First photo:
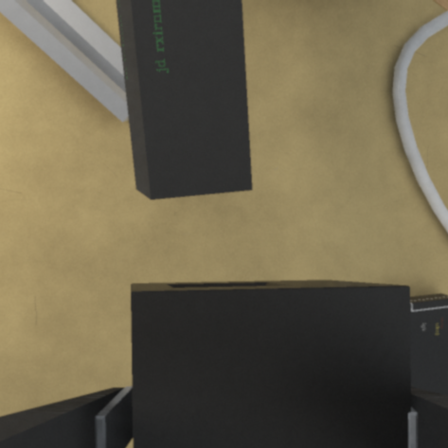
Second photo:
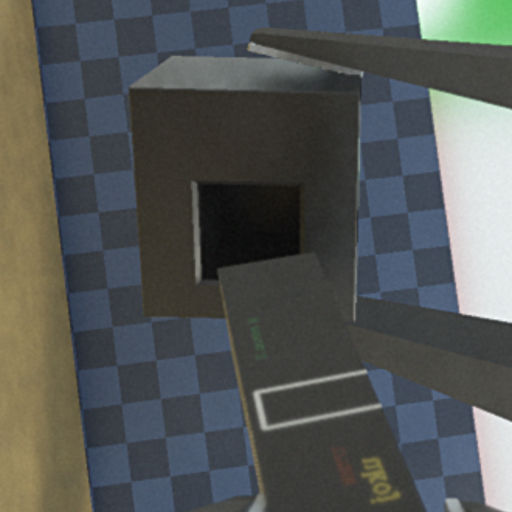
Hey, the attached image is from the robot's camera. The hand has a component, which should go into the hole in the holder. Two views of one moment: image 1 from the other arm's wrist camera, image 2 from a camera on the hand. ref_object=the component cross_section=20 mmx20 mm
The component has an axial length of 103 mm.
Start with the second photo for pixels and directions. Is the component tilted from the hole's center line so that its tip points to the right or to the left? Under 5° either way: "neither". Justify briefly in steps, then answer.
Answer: Tip at (272, 303)
50 mm back along its center line: (315, 444)
If it were straight, that would be at (242, 422)
The difference has a component of 77.6 px to the right
At about 6.22 px/mm, that's 77.6 / 6.22 = 12.5 mm
Its back end leans asin(12.5 / 50) = 14° that way, so its tip points to the left
Answer: Left
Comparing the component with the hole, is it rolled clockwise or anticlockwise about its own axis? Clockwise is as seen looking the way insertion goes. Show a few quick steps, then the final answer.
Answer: Across its tip, its midline runs from (224, 311) to (319, 294)
Matched to the hole, that would run from (224, 306) to (319, 299)
So it's rolled about 7° anticlockwise
Answer: Anticlockwise
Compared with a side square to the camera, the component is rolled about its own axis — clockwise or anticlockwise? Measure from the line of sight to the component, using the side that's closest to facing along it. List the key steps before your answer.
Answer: Across its tip, its midline runs from (224, 311) to (319, 294)
Square to the camera, that would run from (226, 317) to (318, 289)
So it's rolled about 8° clockwise
Answer: Clockwise
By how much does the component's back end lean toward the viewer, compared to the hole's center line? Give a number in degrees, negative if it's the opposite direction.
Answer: -1
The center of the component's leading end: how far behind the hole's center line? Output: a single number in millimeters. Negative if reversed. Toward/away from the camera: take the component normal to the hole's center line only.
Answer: 5.6
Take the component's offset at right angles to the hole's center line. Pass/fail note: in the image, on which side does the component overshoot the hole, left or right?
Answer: Right
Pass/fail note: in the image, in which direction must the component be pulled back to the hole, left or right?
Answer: Left
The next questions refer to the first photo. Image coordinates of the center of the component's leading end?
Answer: (191, 189)
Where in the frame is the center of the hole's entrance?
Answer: (225, 284)
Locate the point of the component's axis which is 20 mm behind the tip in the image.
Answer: (183, 88)
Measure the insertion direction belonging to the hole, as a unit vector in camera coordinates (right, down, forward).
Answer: [0.01, 1.00, 0.01]
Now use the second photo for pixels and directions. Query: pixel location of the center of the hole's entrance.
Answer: (249, 235)
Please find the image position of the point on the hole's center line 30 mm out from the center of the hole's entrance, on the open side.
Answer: (230, 283)
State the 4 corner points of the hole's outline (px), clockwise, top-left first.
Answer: (196, 184), (300, 187), (300, 284), (200, 281)
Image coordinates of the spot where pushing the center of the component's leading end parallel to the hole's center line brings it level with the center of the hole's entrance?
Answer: (281, 269)
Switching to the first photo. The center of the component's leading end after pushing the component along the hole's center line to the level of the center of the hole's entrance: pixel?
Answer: (192, 286)
